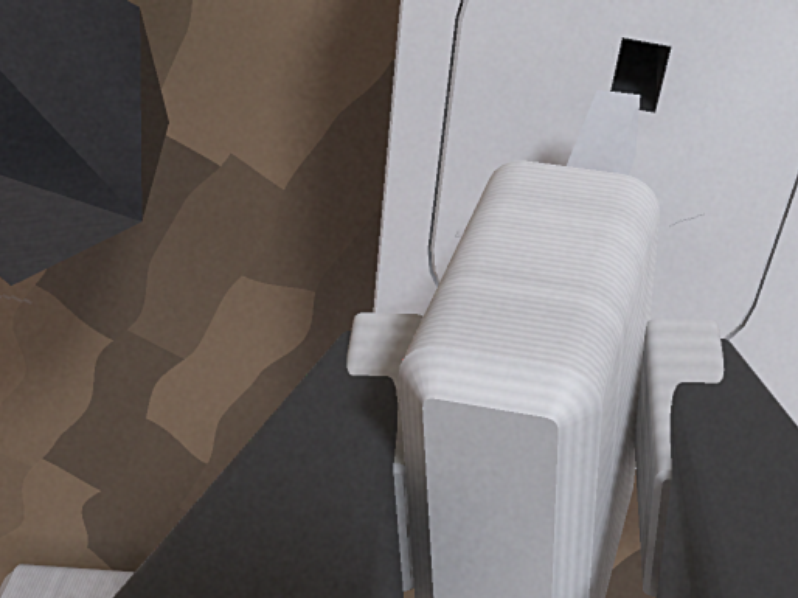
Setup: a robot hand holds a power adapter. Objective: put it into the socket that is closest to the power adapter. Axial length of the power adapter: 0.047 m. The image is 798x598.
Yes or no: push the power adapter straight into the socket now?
No. Tilt the power adapter's tail end 8° right, pivoting on its tip. Turn it 8° clockwise, as seen from its tail end. Shift the power adapter 1.2 mm towards the camera. Then guide it straight in.

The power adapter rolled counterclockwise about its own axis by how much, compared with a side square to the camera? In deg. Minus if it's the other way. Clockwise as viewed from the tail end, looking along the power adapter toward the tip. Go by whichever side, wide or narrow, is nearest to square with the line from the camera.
13

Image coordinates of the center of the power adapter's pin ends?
[610, 220]

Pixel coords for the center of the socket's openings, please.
[616, 173]

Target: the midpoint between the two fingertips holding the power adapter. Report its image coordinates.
[534, 378]

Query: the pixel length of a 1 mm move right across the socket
9.8

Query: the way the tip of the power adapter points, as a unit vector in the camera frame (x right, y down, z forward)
[0.24, -0.68, 0.69]

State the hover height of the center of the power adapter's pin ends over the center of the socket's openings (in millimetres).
6.8

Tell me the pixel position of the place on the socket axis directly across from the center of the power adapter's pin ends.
[613, 210]

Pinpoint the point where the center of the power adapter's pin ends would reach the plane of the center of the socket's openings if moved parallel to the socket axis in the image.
[613, 183]
